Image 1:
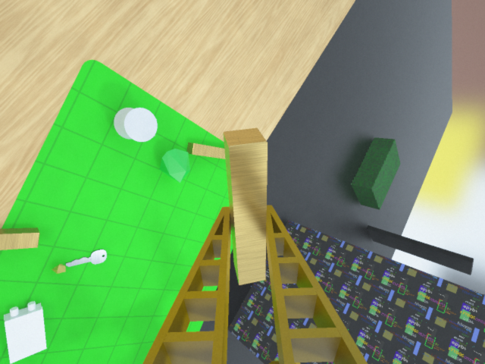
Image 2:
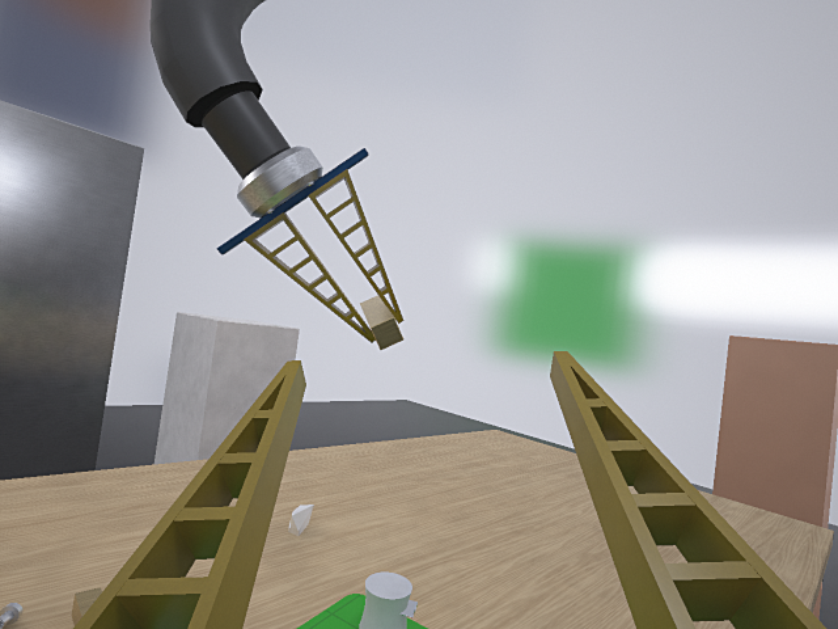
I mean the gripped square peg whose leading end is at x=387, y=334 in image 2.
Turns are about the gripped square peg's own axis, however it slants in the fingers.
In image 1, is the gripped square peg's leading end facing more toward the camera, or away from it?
Away

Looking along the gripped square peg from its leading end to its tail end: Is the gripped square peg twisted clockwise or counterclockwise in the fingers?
Clockwise
